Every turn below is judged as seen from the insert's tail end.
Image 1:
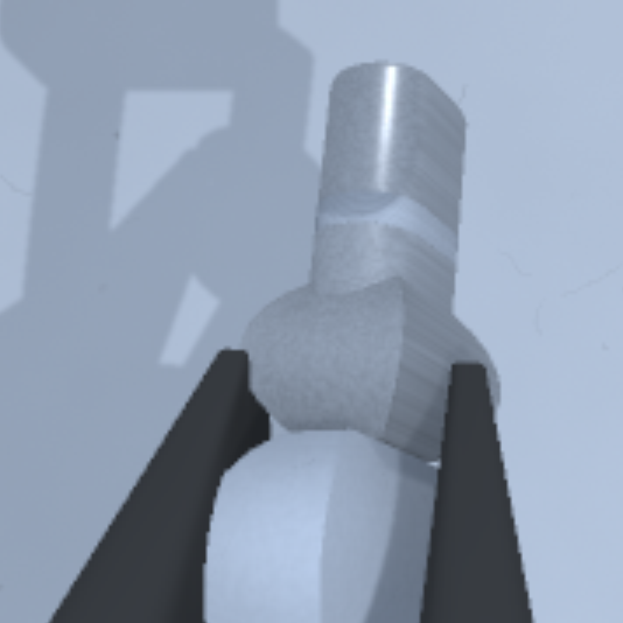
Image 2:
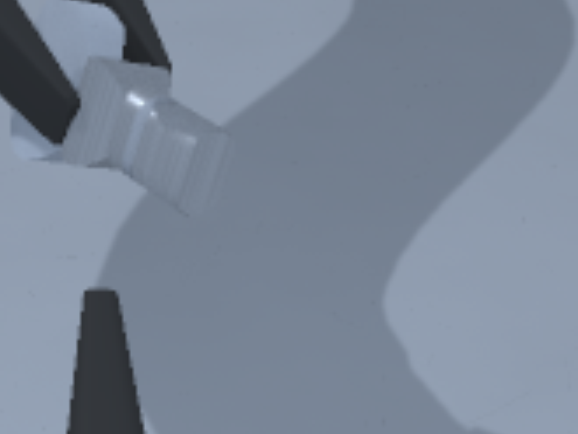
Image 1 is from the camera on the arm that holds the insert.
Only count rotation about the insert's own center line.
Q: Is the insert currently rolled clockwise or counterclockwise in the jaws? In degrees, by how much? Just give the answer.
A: 23° counterclockwise
